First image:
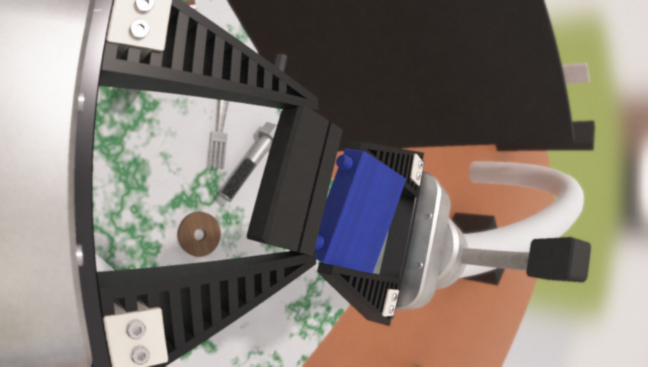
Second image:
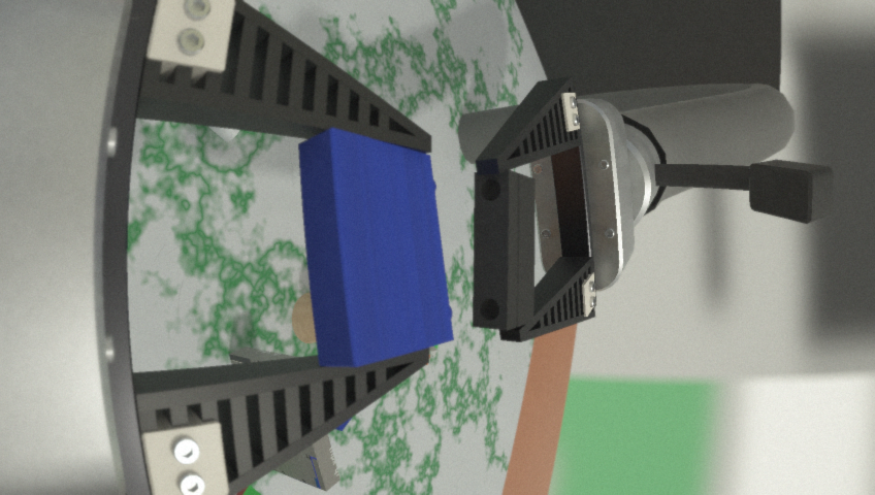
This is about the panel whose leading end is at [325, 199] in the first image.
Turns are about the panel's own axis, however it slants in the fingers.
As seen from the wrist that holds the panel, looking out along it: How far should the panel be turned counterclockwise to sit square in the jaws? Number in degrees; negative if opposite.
-9

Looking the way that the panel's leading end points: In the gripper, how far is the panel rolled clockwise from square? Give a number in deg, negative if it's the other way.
-9

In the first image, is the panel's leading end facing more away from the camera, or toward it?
toward

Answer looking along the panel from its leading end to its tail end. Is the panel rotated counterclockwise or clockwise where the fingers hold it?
clockwise
